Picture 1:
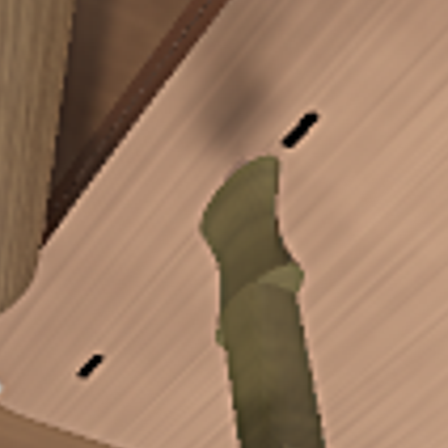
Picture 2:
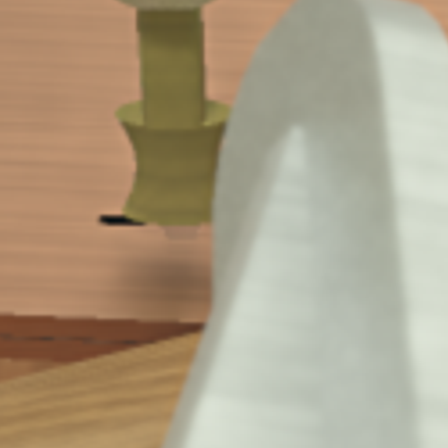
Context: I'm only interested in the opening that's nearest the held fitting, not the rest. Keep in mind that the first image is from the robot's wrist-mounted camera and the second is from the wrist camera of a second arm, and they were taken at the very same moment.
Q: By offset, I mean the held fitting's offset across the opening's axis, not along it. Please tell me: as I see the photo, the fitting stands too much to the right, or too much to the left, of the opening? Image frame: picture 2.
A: Too much to the right
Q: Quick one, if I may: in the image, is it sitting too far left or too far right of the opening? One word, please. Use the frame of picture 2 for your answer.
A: right
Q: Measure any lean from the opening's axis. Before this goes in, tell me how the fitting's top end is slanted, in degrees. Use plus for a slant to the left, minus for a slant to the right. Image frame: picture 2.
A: +3°
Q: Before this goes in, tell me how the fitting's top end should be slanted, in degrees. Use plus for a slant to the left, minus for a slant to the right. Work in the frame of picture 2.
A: -3°
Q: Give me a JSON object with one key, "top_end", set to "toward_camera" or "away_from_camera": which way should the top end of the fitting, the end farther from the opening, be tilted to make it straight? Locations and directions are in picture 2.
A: {"top_end": "toward_camera"}
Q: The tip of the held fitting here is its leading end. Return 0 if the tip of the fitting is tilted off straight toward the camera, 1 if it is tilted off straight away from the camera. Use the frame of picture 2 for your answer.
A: 0
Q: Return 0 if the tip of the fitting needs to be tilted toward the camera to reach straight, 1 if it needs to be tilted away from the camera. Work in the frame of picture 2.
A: 1
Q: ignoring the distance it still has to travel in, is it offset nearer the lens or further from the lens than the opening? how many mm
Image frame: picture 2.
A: nearer the lens, 4.5 mm
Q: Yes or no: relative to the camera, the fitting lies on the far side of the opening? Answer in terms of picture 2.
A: No
